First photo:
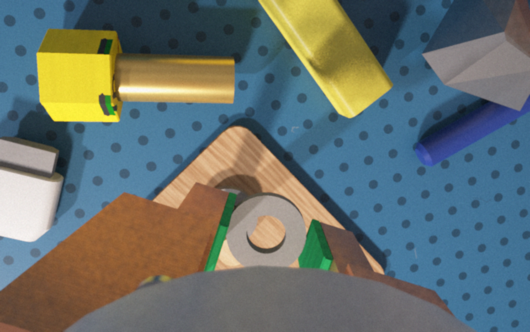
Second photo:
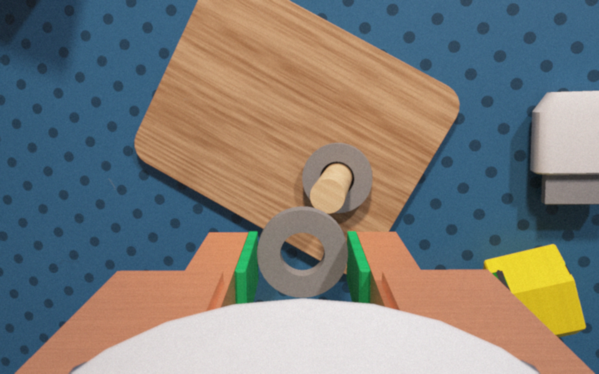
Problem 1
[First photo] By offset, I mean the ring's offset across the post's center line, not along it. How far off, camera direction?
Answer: 8.0 mm too close to the camera.
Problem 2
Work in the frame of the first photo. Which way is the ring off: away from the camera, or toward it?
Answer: toward
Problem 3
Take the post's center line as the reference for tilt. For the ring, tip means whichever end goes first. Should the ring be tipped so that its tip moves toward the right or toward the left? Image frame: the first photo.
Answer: Its tip should move toward the left.
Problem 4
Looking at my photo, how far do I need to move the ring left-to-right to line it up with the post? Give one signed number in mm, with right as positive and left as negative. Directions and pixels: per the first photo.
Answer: -11.8 mm
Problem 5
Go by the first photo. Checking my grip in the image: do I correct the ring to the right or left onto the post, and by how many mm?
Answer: Left, 11.8 mm
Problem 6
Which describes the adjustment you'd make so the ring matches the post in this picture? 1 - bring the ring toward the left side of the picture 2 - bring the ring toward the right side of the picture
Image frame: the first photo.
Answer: 1
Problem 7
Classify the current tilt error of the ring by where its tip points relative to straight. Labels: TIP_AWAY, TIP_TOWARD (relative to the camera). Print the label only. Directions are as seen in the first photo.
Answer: TIP_AWAY
